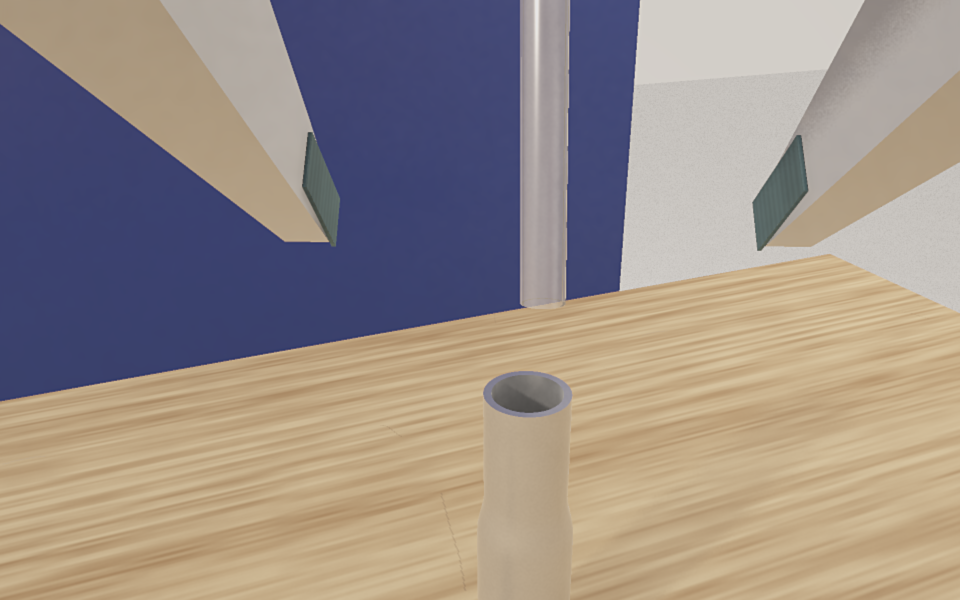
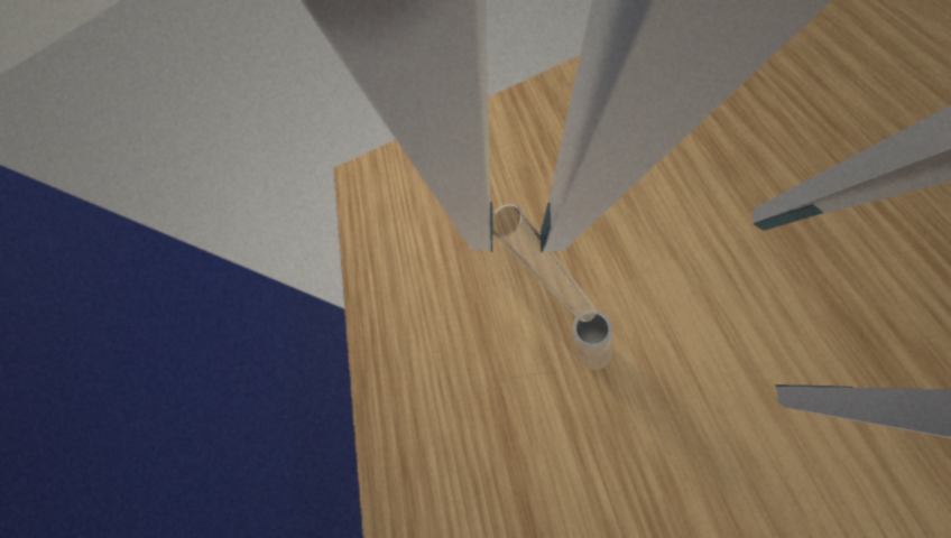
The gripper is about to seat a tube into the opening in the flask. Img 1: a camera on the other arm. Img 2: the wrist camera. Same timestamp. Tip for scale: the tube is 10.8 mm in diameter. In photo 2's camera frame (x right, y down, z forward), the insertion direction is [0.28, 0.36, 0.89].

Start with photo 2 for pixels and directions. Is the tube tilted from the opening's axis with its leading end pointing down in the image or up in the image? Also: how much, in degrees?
1° down
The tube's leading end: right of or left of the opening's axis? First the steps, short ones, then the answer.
Leading end at [585, 311], opening at [592, 328]
Gap along the axis ≈ 23.3 mm
Pushed straight in, it lands at [587, 322]
Its miss has a component of 4.2 px left
Scale that way ≈ 1.76 px/mm
Offset = 4.2 / 1.76 = 2.4 mm
So: left
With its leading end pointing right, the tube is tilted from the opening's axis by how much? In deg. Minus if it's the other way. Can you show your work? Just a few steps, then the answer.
Leading end at [585, 311]
50 mm back along its center line: [558, 280]
If it were straight, that would be at [581, 279]
The difference has a component of 22.9 px left
At about 2.49 px/mm, that's 22.9 / 2.49 = 9.2 mm
Its tail end leans asin(9.2 / 50) = 11° that way, so its leading end points right
So: 11
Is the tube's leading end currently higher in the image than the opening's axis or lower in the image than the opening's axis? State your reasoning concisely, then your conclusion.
Leading end at [585, 311], opening at [592, 328]
Gap along the axis ≈ 23.3 mm
Pushed straight in, it lands at [587, 322]
Its miss has a component of 6.3 px up in the image
Scale that way ≈ 1.67 px/mm
Offset = 6.3 / 1.67 = 3.8 mm
So: higher
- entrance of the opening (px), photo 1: [527, 393]
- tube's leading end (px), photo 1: [543, 303]
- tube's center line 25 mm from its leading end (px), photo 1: [543, 199]
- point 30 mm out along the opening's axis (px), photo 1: [529, 282]
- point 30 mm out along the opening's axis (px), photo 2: [590, 315]
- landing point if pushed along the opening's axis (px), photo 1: [540, 387]
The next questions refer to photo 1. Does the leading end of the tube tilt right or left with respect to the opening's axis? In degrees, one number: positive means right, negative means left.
1
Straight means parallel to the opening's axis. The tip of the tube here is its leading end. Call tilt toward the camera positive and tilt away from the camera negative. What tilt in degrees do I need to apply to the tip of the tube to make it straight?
-11°
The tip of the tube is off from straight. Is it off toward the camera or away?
toward
